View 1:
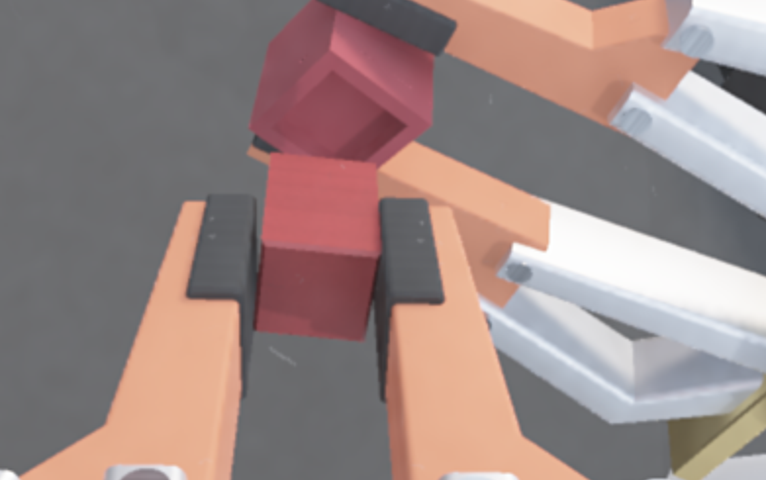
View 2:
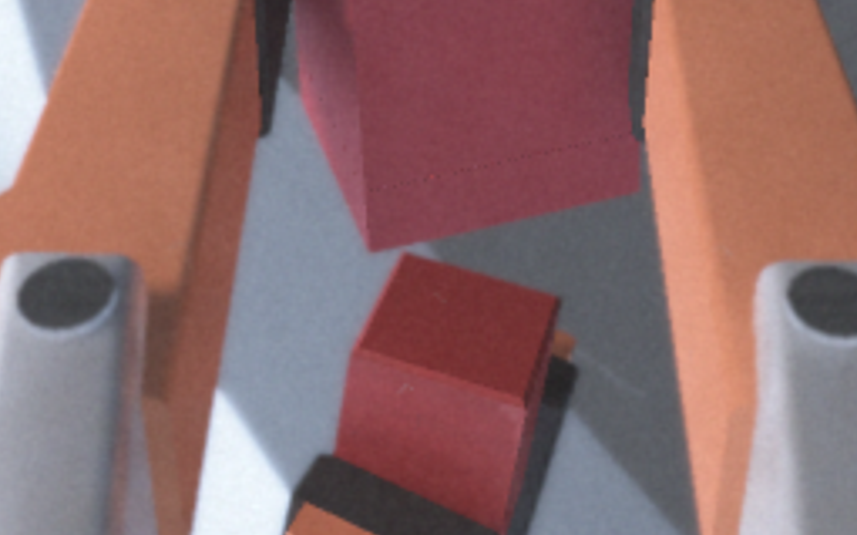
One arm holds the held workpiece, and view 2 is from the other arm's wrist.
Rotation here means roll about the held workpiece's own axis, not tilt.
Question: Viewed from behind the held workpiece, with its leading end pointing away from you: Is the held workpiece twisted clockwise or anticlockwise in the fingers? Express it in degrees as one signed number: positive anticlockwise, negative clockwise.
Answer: -6
